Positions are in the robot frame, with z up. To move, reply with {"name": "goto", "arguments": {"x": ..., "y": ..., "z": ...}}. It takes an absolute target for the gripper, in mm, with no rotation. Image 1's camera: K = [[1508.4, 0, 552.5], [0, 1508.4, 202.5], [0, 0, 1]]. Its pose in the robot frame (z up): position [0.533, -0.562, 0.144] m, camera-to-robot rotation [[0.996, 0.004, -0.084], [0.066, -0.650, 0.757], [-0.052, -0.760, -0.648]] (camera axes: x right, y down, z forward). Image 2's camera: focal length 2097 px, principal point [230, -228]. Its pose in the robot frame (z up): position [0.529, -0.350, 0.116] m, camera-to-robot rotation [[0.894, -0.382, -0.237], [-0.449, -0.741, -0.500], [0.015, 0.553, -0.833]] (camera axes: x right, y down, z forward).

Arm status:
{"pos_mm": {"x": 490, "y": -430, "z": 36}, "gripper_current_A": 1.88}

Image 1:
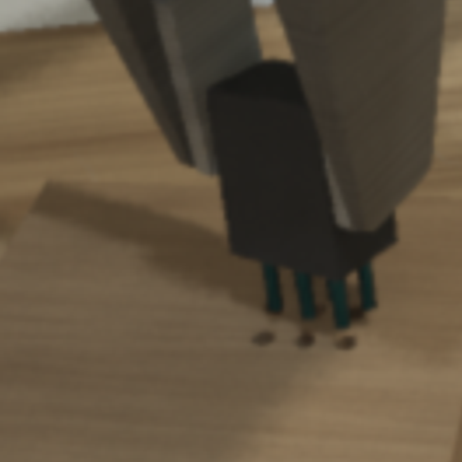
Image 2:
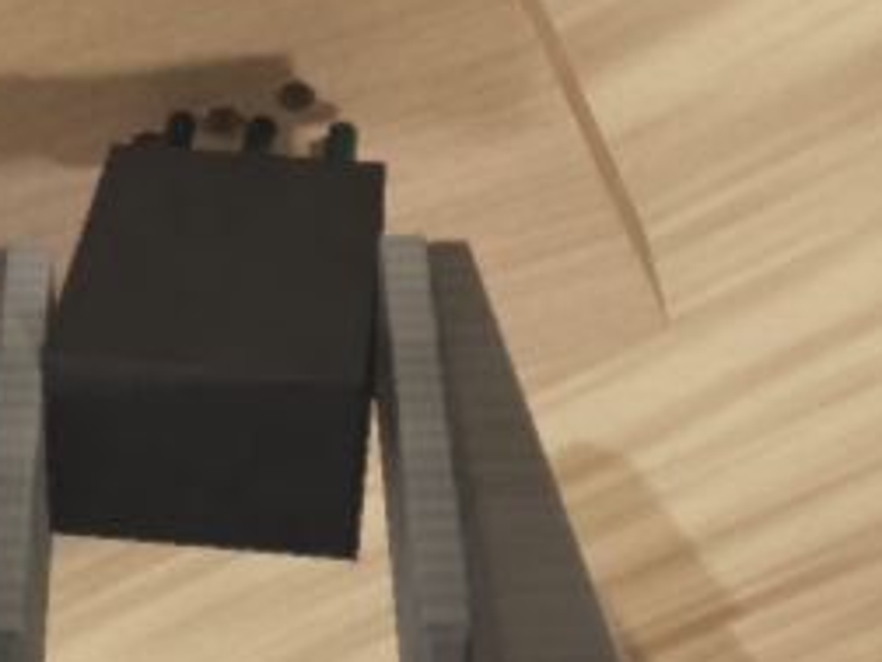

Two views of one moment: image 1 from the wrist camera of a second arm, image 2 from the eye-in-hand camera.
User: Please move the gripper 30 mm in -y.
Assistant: {"name": "goto", "arguments": {"x": 490, "y": -460, "z": 36}}
